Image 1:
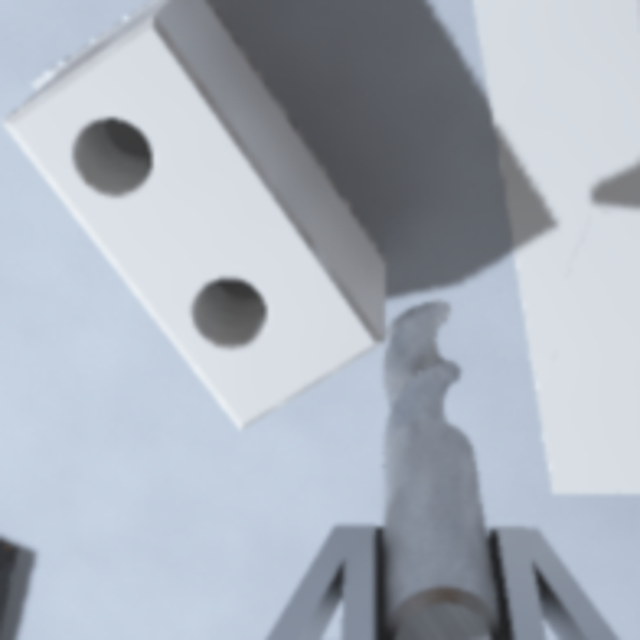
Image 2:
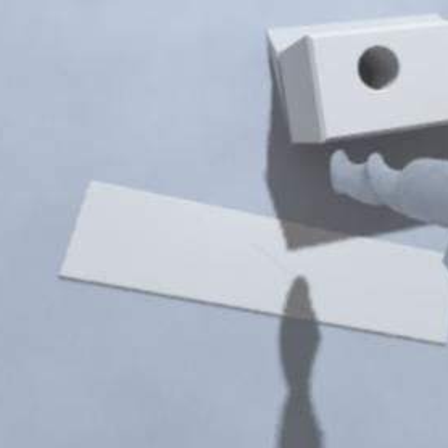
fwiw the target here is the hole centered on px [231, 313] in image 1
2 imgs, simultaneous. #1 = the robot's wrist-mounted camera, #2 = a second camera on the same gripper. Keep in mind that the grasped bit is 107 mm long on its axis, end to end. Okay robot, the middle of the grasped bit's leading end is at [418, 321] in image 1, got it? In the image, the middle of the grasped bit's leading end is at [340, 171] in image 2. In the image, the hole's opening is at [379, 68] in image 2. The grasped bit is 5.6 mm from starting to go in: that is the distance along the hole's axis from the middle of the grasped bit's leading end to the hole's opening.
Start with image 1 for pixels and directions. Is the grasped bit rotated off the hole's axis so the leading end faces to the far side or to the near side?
Far side

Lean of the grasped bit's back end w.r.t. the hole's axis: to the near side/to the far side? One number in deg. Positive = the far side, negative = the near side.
-2

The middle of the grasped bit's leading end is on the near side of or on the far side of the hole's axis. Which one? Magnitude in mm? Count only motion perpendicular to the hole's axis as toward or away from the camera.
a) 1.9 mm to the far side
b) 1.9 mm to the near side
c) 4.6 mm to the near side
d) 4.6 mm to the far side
c
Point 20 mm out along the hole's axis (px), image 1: [219, 354]
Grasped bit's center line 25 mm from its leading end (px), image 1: [422, 371]
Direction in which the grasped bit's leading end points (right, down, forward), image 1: [-0.04, -0.42, 0.91]
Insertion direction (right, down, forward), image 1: [-0.03, -0.45, 0.89]
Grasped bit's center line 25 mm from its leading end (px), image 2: [368, 177]
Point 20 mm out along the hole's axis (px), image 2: [401, 61]
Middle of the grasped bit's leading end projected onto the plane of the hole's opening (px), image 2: [335, 170]
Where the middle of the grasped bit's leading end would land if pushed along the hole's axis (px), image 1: [417, 310]
